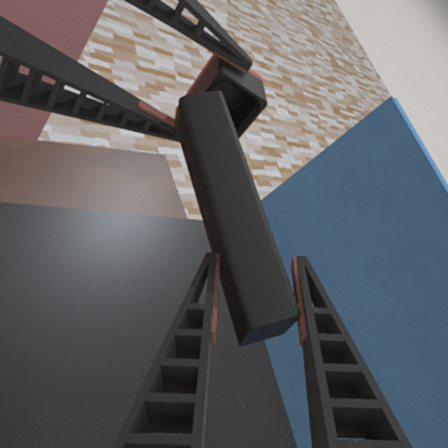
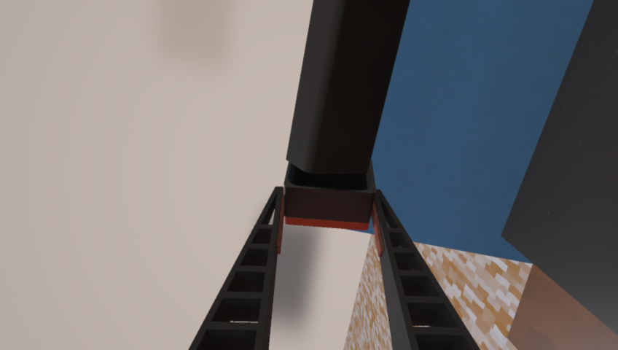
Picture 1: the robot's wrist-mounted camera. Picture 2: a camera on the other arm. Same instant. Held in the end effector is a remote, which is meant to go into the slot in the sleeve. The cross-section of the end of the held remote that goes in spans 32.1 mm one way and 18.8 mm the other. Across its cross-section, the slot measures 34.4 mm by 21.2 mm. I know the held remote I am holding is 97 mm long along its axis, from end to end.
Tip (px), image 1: (199, 118)
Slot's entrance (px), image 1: (219, 120)
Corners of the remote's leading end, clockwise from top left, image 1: (177, 96), (223, 89), (218, 137), (179, 144)
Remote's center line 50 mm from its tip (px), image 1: (231, 217)
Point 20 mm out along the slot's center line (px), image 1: (221, 145)
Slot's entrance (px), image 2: (330, 171)
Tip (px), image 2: (327, 166)
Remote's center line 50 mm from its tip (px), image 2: (353, 40)
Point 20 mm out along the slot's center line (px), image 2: (333, 134)
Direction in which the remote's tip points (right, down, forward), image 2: [-0.19, 0.95, 0.27]
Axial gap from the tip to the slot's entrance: 11.6 mm
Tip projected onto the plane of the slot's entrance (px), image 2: (325, 187)
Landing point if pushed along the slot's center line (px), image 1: (199, 104)
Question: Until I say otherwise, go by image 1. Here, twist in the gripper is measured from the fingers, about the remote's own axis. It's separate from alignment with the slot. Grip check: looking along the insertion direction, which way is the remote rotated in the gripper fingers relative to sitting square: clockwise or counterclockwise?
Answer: Clockwise
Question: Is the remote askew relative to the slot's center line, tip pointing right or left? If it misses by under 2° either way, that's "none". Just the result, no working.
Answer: Left
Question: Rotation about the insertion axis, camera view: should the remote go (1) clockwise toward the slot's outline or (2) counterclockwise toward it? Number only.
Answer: 1
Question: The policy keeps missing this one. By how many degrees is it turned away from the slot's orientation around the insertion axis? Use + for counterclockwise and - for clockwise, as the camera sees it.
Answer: 33°
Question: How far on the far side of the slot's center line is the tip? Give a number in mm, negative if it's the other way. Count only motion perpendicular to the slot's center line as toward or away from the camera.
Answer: -8.7
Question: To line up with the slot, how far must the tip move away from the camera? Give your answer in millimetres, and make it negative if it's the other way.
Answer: 8.7
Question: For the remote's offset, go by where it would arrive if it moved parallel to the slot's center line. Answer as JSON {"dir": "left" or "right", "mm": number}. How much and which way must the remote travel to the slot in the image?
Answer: {"dir": "right", "mm": 9.0}
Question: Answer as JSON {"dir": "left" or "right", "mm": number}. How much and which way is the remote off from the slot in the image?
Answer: {"dir": "left", "mm": 9.0}
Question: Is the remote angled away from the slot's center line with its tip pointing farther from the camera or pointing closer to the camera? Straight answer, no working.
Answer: Closer
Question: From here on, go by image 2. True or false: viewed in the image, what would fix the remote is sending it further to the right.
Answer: True
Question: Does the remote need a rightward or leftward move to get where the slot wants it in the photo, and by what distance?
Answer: Rightward, 1.6 mm
